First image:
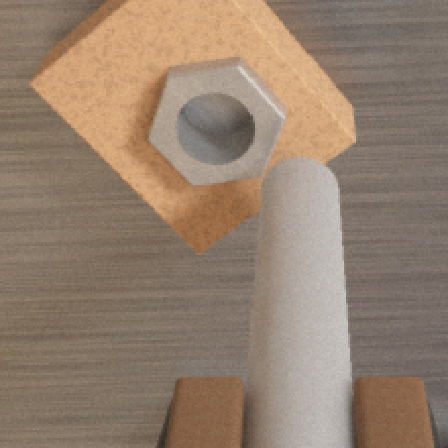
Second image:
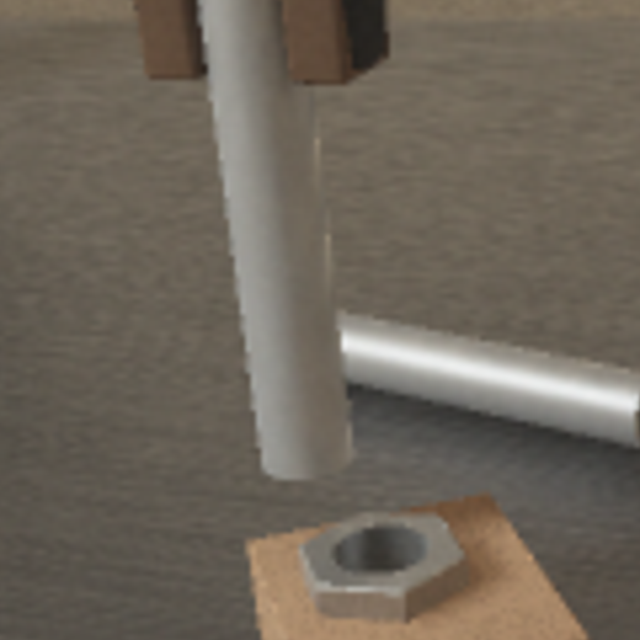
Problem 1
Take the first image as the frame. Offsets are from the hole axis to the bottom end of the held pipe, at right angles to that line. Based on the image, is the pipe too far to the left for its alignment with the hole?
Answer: No
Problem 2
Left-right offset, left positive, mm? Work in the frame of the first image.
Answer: -15 mm
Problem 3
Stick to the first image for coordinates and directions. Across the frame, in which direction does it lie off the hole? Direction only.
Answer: right
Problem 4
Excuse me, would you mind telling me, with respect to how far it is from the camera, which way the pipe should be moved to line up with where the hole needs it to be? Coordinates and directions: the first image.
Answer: Nearer the camera
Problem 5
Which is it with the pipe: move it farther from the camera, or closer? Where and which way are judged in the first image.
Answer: Move it closer to the camera, 6 mm.
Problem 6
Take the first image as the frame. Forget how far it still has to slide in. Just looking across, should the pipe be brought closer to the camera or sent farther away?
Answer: closer
